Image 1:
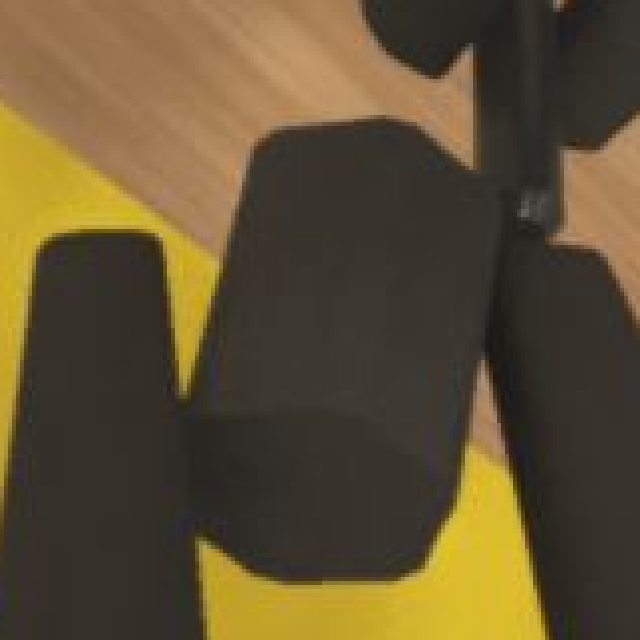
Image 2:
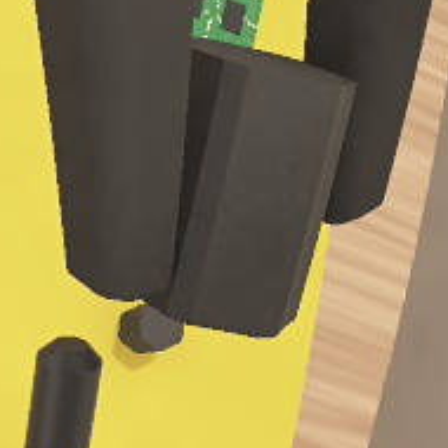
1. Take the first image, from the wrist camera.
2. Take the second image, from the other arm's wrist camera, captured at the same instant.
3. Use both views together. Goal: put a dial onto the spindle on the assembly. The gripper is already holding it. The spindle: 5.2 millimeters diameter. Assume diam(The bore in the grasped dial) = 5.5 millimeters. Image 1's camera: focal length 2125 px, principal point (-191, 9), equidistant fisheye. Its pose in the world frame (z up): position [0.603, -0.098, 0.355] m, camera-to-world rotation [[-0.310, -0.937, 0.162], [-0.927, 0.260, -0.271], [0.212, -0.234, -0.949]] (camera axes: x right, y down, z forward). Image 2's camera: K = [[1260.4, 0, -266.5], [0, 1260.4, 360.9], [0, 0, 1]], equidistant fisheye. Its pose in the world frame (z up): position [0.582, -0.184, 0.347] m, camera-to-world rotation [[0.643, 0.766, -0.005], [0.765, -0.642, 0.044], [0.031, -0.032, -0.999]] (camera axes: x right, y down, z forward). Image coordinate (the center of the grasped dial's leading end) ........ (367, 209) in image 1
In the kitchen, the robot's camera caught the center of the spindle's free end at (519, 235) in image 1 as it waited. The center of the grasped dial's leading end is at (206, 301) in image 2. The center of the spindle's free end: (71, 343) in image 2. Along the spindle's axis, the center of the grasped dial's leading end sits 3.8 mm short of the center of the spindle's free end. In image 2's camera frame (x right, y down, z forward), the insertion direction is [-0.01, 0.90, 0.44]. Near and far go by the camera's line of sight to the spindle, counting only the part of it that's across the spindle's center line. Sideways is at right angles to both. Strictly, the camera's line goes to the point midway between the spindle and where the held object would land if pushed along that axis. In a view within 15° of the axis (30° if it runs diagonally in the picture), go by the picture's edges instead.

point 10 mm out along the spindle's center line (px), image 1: (521, 380)
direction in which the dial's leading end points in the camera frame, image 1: [0.32, -0.65, 0.69]
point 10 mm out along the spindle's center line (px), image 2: (87, 218)
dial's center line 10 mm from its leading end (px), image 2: (238, 175)
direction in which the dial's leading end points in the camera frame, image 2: [-0.12, 0.91, 0.40]
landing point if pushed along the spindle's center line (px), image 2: (198, 347)
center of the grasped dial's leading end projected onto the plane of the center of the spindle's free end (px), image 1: (369, 155)
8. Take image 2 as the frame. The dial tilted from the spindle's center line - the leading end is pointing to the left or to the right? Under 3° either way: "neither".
left
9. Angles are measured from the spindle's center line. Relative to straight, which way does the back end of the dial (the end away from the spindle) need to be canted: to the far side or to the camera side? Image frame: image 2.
Camera side
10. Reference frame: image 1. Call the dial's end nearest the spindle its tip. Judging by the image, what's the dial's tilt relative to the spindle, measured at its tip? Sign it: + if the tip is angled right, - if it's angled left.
6.3°
